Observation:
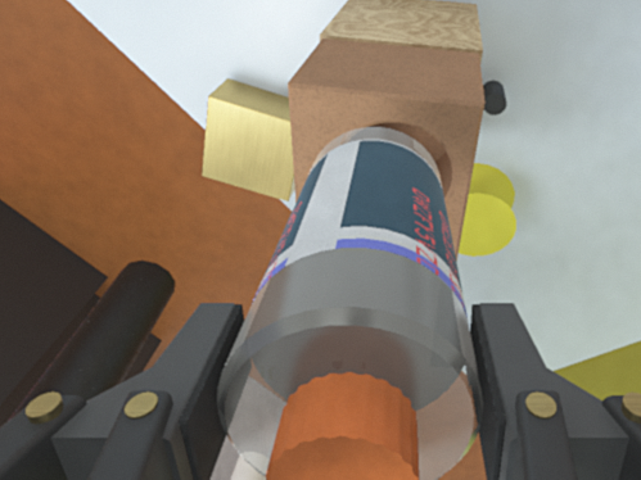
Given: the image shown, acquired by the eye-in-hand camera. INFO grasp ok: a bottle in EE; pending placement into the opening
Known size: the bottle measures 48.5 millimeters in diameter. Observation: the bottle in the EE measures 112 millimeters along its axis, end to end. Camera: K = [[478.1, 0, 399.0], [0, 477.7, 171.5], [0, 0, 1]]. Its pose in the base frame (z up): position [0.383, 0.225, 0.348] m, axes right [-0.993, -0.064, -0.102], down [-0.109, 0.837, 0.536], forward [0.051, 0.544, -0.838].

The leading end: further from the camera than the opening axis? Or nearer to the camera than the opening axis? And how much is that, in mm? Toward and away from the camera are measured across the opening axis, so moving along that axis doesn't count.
19 mm nearer
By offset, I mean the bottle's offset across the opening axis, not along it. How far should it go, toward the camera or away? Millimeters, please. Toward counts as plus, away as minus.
-19 mm
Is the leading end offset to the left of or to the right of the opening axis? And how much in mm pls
7 mm left
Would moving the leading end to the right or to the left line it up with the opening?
Right
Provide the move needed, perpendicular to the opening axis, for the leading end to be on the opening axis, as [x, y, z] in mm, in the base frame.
[-4.0, 19.9, 0.0]
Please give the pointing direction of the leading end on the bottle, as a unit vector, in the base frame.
[0.09, 0.17, -0.98]
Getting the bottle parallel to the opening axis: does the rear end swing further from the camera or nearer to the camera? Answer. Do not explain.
Further
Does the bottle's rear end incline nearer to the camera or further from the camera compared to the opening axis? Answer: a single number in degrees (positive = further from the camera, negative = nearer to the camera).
-10
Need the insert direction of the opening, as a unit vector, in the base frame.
[0.00, 0.00, -1.00]
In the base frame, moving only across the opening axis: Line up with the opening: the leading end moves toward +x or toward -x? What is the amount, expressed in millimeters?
4 mm -x
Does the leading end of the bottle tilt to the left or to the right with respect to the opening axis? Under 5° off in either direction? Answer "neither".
neither
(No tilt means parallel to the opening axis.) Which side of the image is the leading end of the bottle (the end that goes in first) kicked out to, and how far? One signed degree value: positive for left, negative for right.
4°
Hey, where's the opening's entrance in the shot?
[394, 175]
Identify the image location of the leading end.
[375, 187]
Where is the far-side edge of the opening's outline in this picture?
[384, 219]
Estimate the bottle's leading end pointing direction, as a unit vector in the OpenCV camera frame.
[0.00, -0.39, 0.92]
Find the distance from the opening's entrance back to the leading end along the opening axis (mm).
39
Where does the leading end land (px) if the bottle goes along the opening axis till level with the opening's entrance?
[388, 137]
